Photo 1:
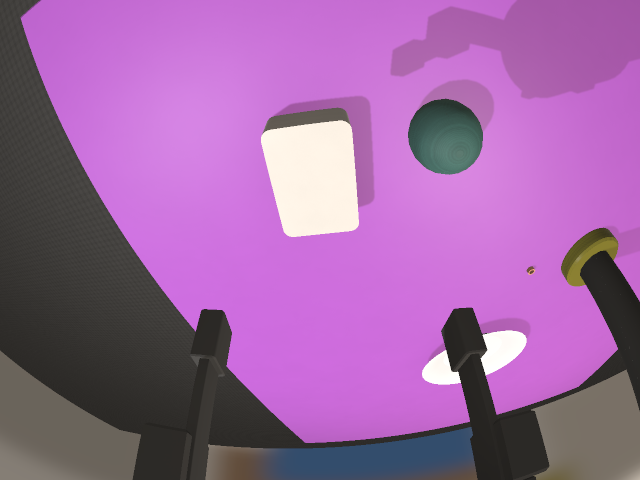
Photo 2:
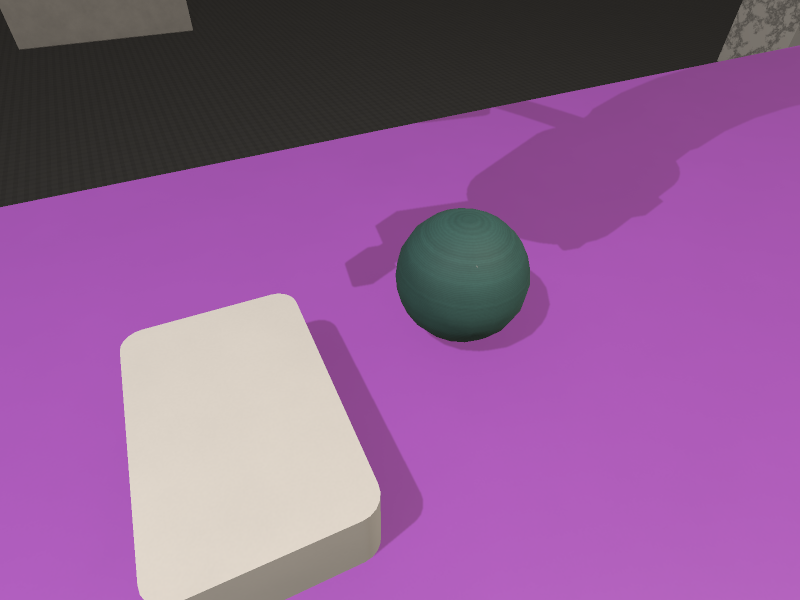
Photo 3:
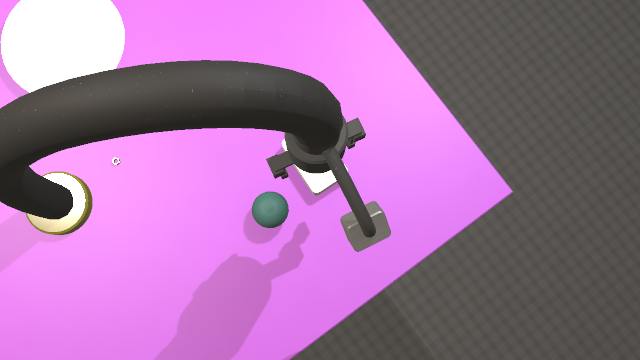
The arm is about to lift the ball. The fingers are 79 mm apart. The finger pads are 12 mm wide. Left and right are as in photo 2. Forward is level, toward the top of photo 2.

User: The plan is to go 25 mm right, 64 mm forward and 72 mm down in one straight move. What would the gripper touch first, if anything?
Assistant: Nothing
